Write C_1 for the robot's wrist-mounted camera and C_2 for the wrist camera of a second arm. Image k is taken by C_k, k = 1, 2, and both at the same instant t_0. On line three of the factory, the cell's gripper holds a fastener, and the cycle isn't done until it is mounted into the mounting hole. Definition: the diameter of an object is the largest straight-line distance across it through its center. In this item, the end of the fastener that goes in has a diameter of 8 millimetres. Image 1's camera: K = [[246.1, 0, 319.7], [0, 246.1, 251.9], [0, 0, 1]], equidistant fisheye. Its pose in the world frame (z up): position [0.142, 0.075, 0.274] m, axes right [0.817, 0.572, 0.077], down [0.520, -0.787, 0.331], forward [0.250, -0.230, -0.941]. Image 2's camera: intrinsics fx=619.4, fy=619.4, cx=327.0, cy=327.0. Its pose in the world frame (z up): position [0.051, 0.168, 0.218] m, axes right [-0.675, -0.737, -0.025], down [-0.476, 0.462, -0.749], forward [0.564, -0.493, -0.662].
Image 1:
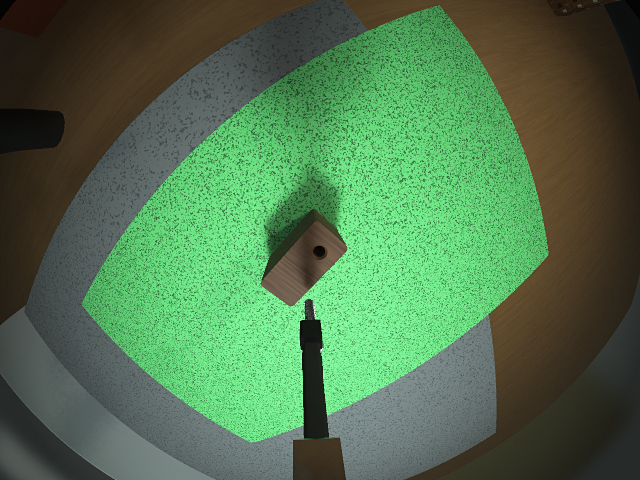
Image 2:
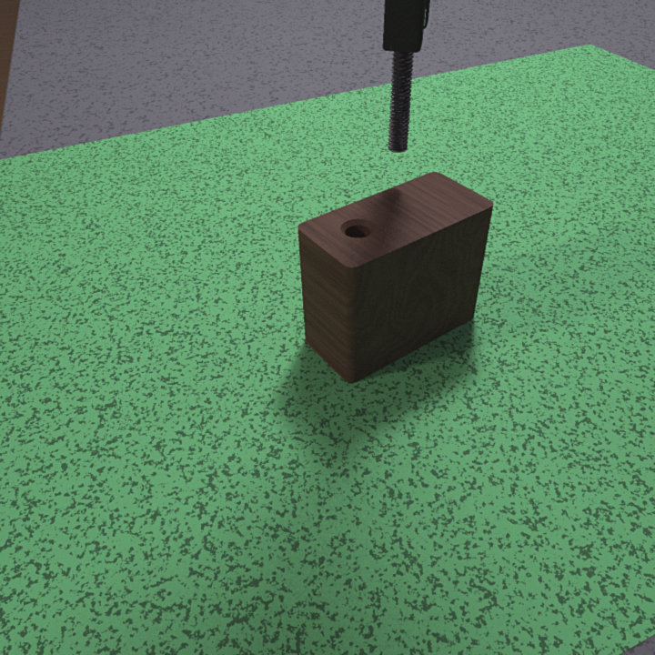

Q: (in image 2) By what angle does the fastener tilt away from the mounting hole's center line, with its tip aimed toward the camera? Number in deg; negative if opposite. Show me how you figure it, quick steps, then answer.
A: Tip at (397, 149)
30 mm back along its center line: (402, 68)
If it were straight, that would be at (401, 71)
The difference has a component of 3.2 px away from the camera
At about 0.97 px/mm, that's 3.2 / 0.97 = 3.3 mm
Its rear end leans asin(3.3 / 30) = 6° that way, so its tip points toward the camera
Answer: 6

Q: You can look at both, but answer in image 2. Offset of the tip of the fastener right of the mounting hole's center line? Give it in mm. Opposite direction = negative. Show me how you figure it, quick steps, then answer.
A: Tip at (397, 149), mounting hole at (357, 228)
Gap along the axis ≈ 14.4 mm
Pushed straight in, it lands at (395, 182)
Its miss has a component of 36.6 px right
Scale that way ≈ 2.59 px/mm
Offset = 36.6 / 2.59 = 14.1 mm
Answer: 14.1

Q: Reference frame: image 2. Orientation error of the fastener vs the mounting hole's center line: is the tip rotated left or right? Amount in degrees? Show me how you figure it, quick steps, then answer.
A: Tip at (397, 149)
30 mm back along its center line: (402, 68)
If it were straight, that would be at (401, 71)
The difference has a component of 0.6 px right
At about 2.77 px/mm, that's 0.6 / 2.77 = 0.2 mm
Its rear end leans asin(0.2 / 30) = 0° that way
Answer: 0 deg

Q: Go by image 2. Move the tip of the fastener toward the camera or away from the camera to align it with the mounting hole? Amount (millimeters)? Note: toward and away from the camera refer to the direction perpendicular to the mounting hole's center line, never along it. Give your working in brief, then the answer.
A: Image 2: tip at (397, 149), mounting hole at (357, 228)
Image 1: tip at (309, 302), mounting hole at (319, 252)
Let g be the gap along the axis, d the offset away from image 2's camera, and s the offset to the right in image 2
s ≈ 14.1 mm
In image 2 it looks 30.5 mm out along the axis: 0.84 g + 0.54 d - 0.02 s = 30.5
In image 1 it looks 36.6 mm out along the axis: 0.34 g + 0.94 d - 0.06 s = 36.6
Solving: g = 14.4 mm, d = 34.6 mm
Answer: Toward, 34.6 mm
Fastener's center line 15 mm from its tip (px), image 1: (310, 314)
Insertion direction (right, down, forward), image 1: [-0.08, -0.33, 0.94]
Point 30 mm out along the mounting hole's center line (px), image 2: (358, 151)
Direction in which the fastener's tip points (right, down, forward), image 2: [0.01, 0.82, 0.58]
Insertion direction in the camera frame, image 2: [0.03, 0.75, 0.66]
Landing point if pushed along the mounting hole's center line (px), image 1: (308, 293)

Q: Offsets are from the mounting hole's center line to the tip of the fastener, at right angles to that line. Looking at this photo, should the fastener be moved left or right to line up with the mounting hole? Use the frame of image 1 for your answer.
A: It should be moved right.

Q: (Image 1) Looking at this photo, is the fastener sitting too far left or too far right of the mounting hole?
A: It's sitting too far left.
